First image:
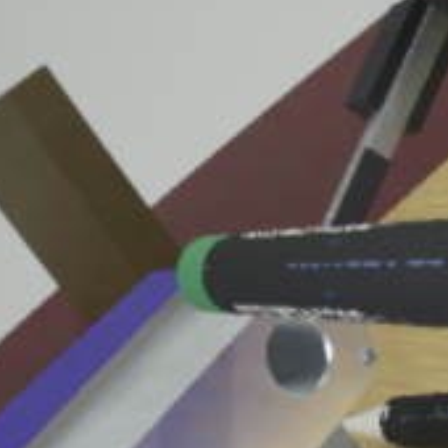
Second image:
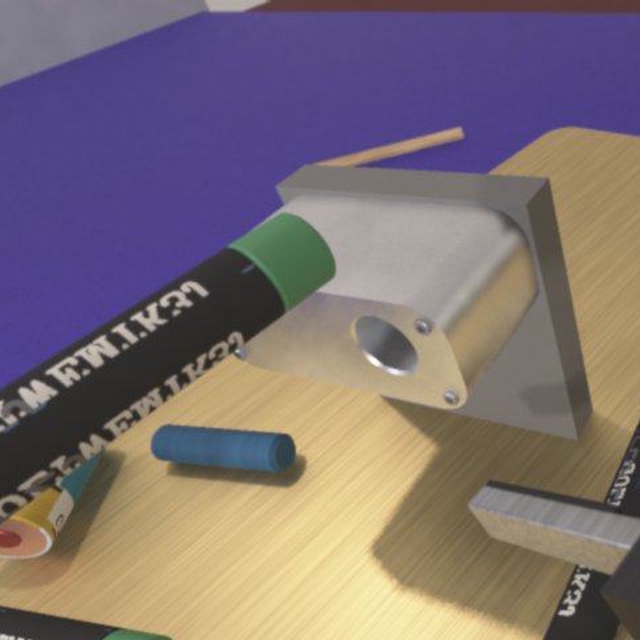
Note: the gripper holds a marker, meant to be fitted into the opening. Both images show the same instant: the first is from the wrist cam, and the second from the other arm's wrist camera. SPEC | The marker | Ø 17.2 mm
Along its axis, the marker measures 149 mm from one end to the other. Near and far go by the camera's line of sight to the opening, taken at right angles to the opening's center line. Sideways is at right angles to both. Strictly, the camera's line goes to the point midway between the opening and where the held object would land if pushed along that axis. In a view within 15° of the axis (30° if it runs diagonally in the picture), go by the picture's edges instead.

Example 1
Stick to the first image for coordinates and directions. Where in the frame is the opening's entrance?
(298, 355)

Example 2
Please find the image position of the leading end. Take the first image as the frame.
(210, 274)

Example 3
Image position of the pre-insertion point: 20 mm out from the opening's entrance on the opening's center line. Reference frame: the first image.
(350, 348)

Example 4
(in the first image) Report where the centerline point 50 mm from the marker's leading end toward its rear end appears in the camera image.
(315, 273)

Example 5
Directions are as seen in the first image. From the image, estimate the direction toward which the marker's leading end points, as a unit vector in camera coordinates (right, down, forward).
[-0.61, 0.01, 0.79]

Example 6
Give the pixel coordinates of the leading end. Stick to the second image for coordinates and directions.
(309, 245)

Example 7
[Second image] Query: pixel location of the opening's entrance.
(384, 346)

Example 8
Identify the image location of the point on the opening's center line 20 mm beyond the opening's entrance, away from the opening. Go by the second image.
(334, 403)

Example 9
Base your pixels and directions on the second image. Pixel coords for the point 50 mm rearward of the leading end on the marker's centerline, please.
(90, 394)

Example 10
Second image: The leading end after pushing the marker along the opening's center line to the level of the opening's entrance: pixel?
(314, 241)

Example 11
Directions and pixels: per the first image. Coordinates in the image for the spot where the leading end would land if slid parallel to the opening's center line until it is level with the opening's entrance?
(207, 275)

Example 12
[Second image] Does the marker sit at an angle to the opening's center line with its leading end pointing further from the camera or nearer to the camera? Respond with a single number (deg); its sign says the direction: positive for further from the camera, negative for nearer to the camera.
-9.1

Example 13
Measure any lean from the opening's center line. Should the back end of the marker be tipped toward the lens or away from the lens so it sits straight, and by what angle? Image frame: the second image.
Toward the lens, 9.1°

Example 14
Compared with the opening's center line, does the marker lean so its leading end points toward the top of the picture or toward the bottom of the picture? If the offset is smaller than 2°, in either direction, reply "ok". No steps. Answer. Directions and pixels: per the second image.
Down
